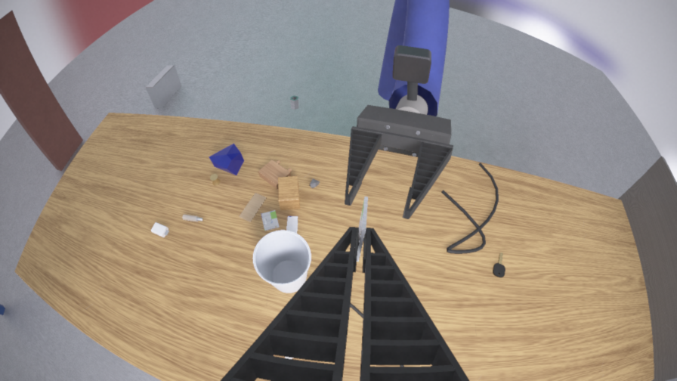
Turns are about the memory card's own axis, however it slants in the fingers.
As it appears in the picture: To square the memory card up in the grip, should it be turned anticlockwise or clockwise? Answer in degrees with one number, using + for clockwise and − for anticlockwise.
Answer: -7
